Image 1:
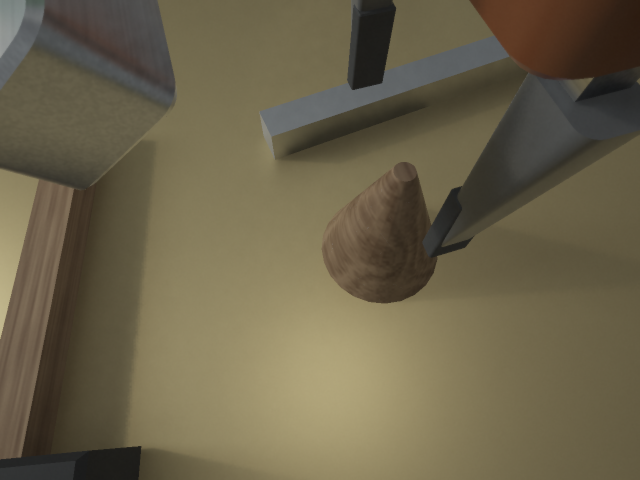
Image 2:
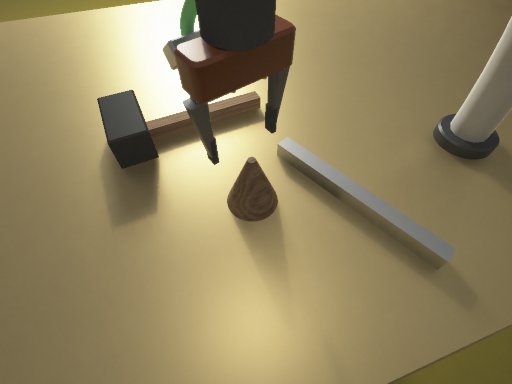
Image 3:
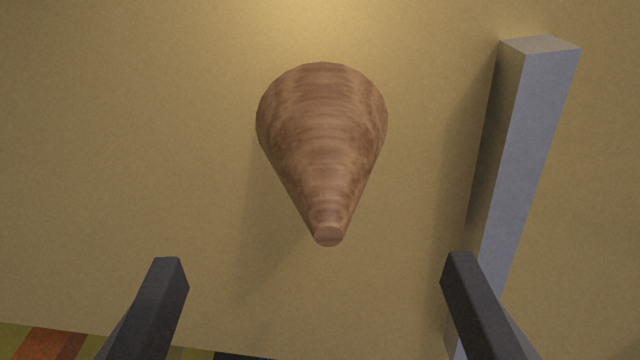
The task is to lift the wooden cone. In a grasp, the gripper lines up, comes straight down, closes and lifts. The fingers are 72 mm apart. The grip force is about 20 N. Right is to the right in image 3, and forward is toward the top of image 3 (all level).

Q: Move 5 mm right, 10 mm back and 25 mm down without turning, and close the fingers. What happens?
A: It's held firmly, and lifts cleanly.
